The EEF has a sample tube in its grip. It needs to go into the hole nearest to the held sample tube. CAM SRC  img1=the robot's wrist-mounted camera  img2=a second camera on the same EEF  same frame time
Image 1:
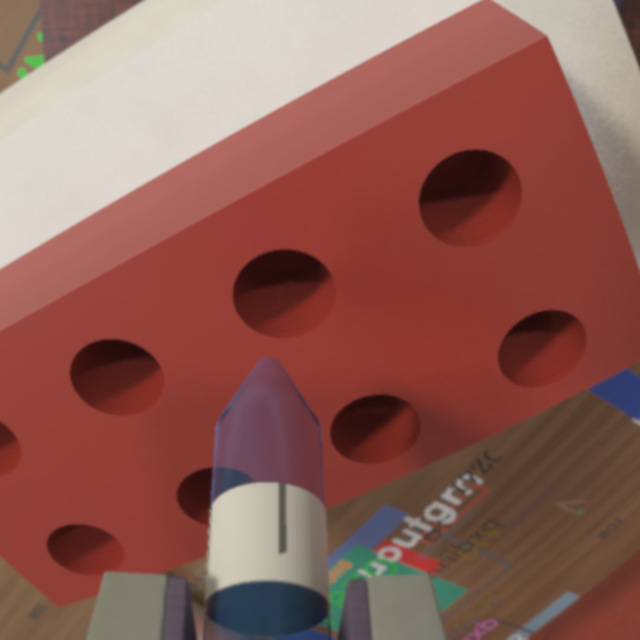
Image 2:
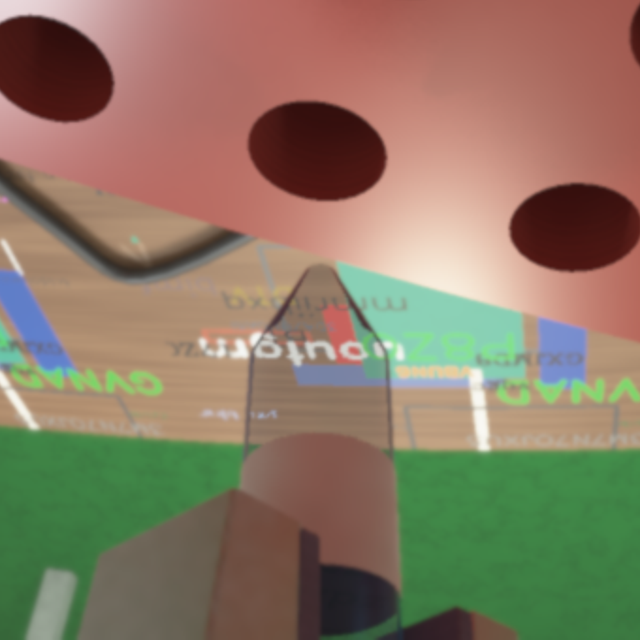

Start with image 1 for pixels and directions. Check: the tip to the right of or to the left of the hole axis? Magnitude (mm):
3 mm left
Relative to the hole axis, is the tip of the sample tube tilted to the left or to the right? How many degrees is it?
1 degree right
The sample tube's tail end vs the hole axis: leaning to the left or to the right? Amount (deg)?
1 degree left
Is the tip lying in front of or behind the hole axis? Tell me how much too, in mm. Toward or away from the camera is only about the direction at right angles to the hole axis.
2 mm behind
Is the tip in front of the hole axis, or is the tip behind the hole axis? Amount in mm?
2 mm behind
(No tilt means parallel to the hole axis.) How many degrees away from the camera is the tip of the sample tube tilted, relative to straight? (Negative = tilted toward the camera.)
-10°
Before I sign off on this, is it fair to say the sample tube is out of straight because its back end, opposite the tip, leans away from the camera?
Yes
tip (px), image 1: x=269, y=365
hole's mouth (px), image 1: x=284, y=295
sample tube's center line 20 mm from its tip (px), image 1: x=268, y=463
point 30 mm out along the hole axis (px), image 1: x=290, y=397
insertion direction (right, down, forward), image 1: [-0.03, -0.44, 0.90]
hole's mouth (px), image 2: x=316, y=153
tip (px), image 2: x=320, y=275
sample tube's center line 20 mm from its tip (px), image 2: x=319, y=407
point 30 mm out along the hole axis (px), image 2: x=278, y=337
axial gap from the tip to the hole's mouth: 19 mm
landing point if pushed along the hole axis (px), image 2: x=341, y=161
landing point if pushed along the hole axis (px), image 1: x=267, y=303
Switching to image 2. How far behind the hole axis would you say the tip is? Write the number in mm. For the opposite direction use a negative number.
1
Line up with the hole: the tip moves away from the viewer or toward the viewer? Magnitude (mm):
1 mm toward
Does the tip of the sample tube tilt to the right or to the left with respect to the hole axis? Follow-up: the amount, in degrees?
7 degrees left
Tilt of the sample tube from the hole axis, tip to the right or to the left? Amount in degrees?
7 degrees left
